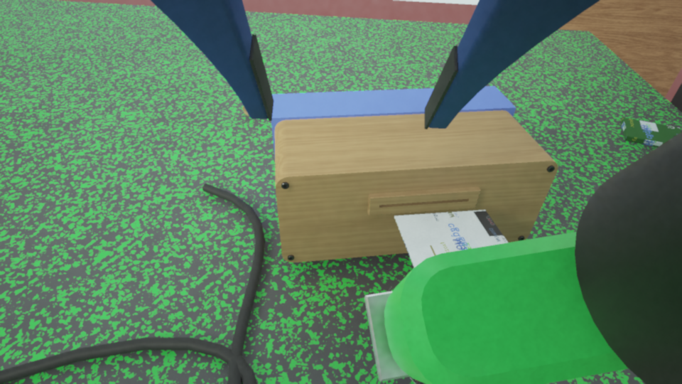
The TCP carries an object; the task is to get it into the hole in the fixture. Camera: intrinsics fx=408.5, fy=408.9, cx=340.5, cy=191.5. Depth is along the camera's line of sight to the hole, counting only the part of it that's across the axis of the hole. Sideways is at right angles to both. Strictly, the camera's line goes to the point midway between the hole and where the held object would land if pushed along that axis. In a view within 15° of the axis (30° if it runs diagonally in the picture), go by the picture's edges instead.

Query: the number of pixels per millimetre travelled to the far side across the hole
1.2
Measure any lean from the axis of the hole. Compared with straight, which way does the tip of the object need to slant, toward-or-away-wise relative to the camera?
Toward the camera
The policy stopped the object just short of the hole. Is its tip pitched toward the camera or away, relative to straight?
Its tip is pitched away from the camera.
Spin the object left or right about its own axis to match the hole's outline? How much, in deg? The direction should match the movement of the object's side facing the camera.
Left, 0.5°
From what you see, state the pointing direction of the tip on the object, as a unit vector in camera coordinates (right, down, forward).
[-0.13, -0.57, 0.81]
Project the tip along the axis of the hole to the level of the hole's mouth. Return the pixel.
(433, 200)
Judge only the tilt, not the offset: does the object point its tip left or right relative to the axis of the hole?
Left
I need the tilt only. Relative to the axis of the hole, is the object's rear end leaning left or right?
Right
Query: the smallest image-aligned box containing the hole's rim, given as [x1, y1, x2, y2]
[379, 198, 468, 207]
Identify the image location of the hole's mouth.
(424, 203)
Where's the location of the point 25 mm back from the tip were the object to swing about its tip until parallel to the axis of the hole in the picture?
(455, 244)
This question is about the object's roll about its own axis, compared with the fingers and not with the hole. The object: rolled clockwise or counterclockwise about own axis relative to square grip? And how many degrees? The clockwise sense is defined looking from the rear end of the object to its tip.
Clockwise, 6.2°
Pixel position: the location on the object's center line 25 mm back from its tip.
(456, 242)
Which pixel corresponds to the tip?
(440, 213)
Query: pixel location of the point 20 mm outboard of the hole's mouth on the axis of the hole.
(435, 226)
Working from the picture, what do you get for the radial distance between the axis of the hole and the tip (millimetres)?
5.8 mm
